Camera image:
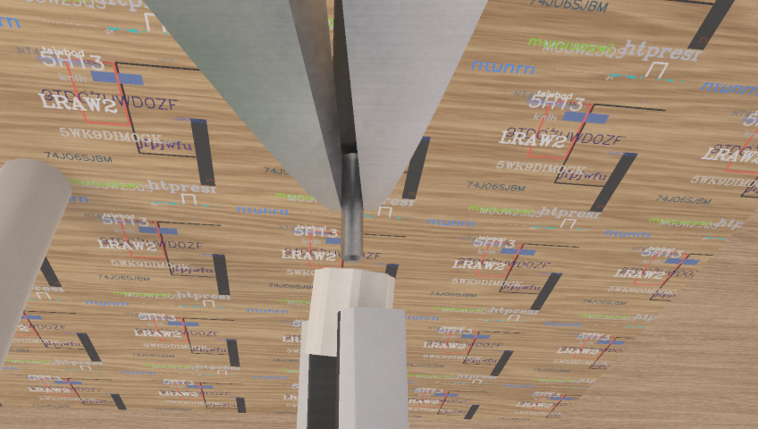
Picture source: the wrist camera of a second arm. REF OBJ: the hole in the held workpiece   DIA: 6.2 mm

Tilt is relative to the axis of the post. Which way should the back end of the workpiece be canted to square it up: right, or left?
It should be canted right.
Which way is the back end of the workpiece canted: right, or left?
It's canted left.
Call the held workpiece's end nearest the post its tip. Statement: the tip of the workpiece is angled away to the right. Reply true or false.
true
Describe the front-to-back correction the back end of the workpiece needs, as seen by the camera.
Leaning toward the camera
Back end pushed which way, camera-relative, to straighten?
Toward the camera.
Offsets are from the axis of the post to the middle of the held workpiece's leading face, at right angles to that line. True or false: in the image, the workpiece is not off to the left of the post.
True
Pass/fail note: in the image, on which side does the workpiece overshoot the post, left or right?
Right
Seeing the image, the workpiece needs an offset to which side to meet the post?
The left
